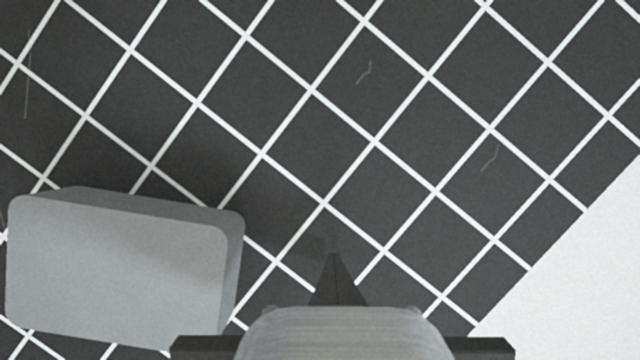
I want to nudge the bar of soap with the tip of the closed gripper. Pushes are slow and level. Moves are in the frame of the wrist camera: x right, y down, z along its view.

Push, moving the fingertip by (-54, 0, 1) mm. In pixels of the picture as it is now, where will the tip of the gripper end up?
(218, 262)

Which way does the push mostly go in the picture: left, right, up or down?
left

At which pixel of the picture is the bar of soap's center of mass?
(134, 265)

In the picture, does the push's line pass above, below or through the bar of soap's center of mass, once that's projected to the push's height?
Through it

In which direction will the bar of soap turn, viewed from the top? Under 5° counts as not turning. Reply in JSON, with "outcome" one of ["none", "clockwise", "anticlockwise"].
{"outcome": "none"}
